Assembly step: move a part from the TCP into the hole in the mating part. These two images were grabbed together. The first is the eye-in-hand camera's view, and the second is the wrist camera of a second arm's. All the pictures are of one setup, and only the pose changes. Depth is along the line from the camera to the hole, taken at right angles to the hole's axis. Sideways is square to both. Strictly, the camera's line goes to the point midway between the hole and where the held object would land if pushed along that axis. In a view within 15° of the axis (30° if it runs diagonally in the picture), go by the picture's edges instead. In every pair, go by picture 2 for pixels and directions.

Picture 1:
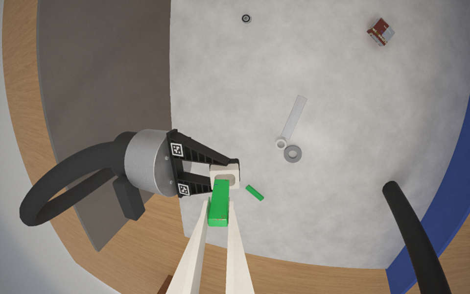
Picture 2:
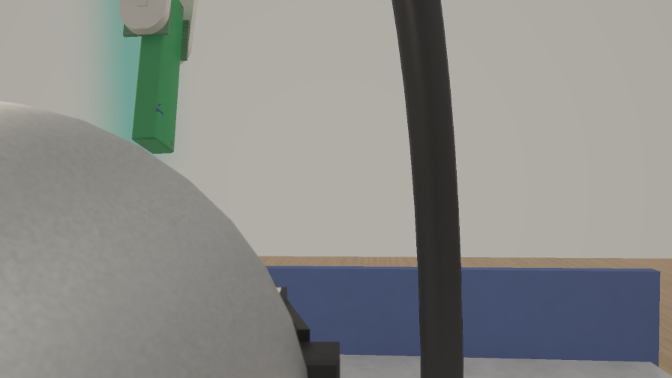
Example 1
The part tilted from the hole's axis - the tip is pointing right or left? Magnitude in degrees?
3° right
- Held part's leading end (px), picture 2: (153, 146)
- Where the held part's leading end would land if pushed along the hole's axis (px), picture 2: (143, 220)
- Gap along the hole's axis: 23.9 mm

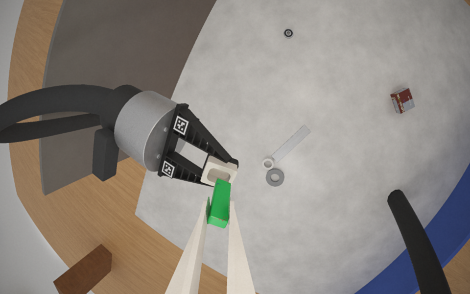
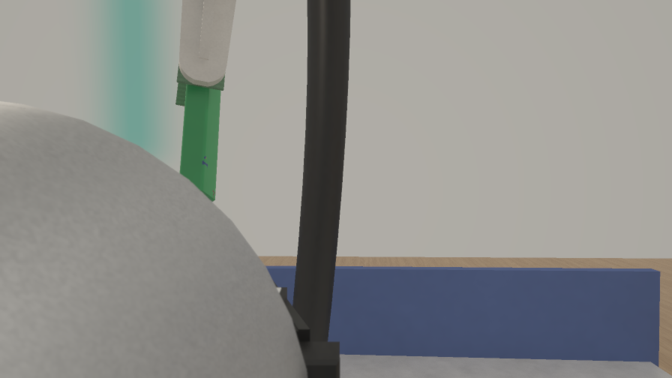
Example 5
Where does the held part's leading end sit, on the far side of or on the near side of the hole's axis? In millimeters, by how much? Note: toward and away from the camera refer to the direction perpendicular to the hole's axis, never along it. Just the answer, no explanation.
4.7 mm to the far side
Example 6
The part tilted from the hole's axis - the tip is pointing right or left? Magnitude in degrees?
2° right
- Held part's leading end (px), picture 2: (197, 197)
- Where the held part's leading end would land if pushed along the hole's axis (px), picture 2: (194, 225)
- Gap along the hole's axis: 9.2 mm

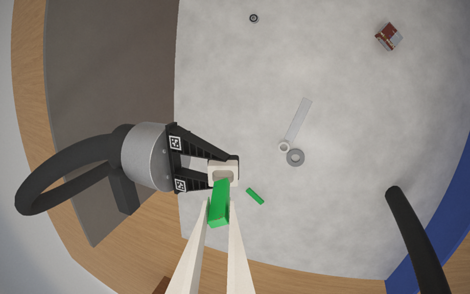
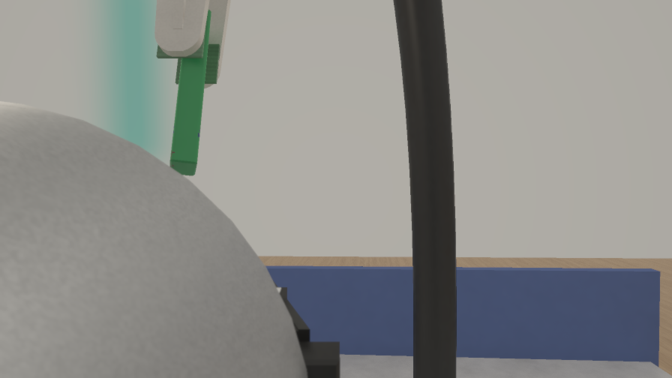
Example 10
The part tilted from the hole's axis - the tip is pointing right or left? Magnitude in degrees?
0°
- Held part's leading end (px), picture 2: (183, 169)
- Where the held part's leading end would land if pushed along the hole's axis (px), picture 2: (177, 221)
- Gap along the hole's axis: 17.1 mm

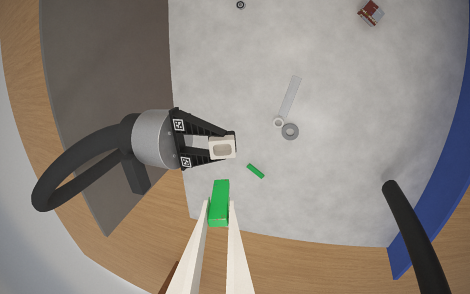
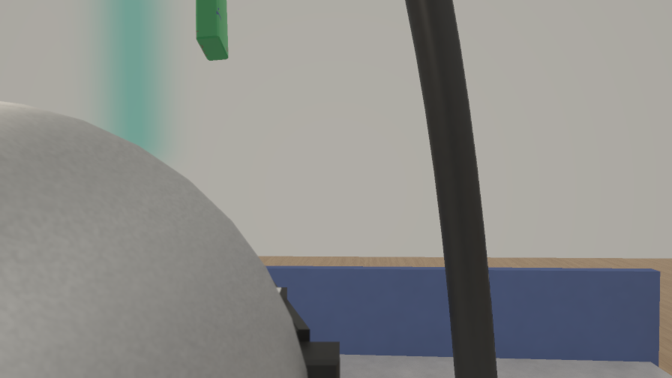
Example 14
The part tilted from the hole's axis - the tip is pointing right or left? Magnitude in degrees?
6° right
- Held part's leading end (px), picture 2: (212, 49)
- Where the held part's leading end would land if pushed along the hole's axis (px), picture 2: (196, 221)
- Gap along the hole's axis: 61.3 mm
